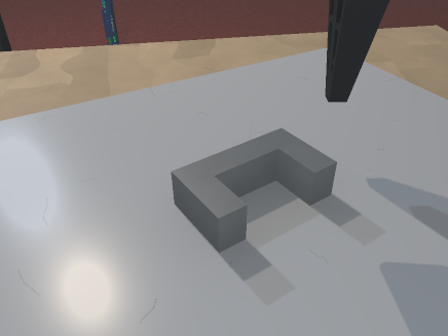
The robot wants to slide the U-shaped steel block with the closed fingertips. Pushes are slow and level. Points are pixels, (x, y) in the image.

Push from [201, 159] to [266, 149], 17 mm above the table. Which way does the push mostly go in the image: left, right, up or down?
right

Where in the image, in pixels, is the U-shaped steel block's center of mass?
[248, 179]

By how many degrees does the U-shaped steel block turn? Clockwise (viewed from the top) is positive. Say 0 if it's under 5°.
11
